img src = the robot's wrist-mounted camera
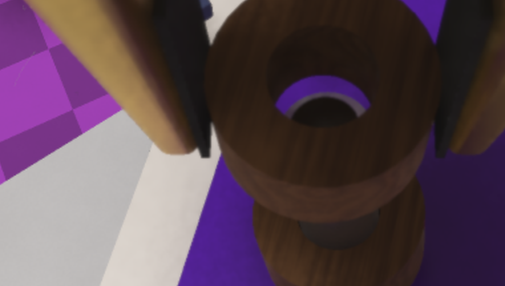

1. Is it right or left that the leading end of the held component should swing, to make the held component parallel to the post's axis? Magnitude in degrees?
right, 4 degrees

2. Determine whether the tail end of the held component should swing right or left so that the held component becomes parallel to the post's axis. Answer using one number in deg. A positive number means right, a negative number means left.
-4

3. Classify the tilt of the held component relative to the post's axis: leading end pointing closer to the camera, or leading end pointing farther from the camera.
farther

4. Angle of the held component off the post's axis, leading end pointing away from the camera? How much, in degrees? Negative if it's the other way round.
7
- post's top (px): [324, 127]
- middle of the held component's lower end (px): [322, 121]
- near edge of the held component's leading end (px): [339, 222]
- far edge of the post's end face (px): [319, 97]
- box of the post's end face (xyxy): [289, 96, 359, 158]
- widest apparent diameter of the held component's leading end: 211 px
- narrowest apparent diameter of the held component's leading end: 193 px
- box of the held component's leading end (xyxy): [217, 28, 428, 222]
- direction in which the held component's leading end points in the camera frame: [0.00, 0.39, 0.92]
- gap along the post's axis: 2.2 mm
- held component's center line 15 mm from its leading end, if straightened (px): [313, 67]
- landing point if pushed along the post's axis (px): [324, 128]
